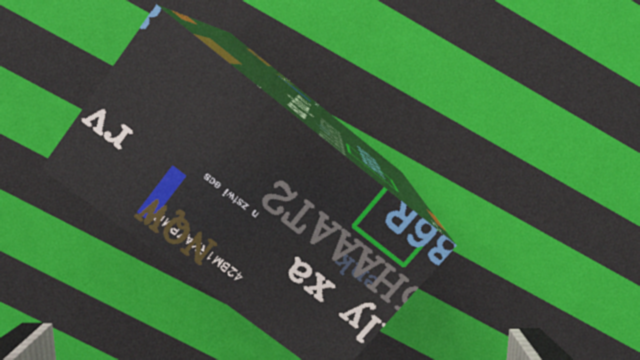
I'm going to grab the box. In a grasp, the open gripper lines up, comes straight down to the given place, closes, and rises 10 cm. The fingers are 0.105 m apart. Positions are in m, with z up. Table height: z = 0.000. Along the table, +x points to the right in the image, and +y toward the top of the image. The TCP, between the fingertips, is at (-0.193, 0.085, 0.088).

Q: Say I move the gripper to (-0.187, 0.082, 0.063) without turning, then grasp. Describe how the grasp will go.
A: It slips out as the fingers close.

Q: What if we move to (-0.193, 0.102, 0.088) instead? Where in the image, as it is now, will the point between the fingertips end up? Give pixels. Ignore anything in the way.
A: (279, 278)

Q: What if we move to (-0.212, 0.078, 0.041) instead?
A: (235, 292)

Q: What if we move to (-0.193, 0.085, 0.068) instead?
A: (286, 310)

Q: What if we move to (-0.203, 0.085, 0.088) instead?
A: (236, 348)
